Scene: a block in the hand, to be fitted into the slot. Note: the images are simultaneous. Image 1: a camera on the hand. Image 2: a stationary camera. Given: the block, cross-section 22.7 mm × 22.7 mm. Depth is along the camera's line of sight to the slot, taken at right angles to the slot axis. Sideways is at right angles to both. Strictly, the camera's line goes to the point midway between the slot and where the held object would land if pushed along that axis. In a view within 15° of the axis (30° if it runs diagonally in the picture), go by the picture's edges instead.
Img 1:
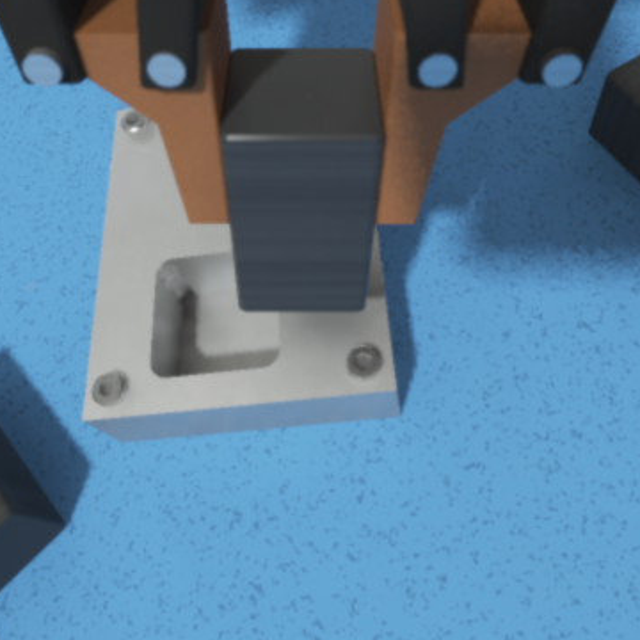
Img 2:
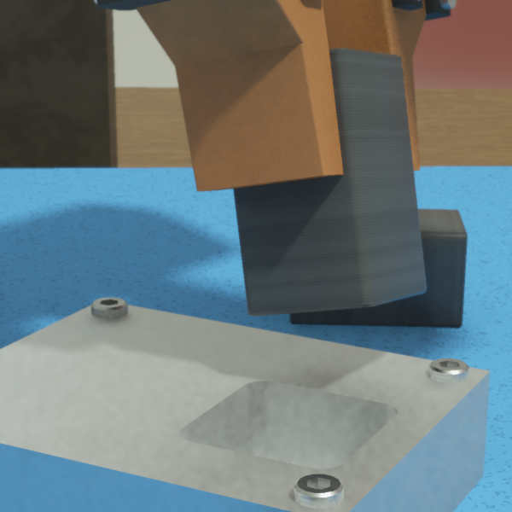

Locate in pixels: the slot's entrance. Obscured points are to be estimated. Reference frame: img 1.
[214, 310]
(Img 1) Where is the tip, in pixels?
[302, 264]
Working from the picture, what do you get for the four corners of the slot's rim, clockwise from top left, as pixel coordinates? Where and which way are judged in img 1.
[156, 260], [276, 245], [280, 366], [148, 379]
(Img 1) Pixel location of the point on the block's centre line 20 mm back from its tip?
[302, 186]
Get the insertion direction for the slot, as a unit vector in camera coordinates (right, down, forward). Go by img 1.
[0.17, 0.49, 0.86]
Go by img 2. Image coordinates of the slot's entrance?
[290, 421]
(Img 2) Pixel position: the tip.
[339, 304]
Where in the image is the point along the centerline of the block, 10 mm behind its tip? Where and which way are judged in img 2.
[332, 243]
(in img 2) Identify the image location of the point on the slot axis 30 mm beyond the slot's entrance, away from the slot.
[293, 232]
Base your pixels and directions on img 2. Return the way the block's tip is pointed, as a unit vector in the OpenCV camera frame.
[0.11, 0.99, 0.08]
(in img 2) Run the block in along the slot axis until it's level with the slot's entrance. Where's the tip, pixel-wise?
[337, 376]
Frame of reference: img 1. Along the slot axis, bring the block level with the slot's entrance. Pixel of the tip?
[312, 291]
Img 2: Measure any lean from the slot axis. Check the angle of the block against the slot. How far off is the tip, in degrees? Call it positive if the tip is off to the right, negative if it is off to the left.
+8°
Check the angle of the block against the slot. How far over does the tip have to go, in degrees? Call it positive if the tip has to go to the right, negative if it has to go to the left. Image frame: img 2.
-8°
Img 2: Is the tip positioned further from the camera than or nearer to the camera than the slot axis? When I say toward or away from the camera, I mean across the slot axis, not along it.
Further
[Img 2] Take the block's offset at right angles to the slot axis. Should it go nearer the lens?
Yes
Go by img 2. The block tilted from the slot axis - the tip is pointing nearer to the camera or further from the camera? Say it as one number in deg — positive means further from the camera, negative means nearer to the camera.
-15
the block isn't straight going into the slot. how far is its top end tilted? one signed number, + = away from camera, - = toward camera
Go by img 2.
+15°
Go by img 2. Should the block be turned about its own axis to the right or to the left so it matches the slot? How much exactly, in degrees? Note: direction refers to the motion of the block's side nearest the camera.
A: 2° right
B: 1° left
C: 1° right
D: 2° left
A
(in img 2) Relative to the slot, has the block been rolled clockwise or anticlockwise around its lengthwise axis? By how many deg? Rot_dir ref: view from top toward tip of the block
2° clockwise
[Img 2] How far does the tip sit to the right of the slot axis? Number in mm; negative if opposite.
7.3
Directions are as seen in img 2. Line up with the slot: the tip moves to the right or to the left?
Left
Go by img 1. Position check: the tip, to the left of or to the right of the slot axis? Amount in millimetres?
19.3 mm right
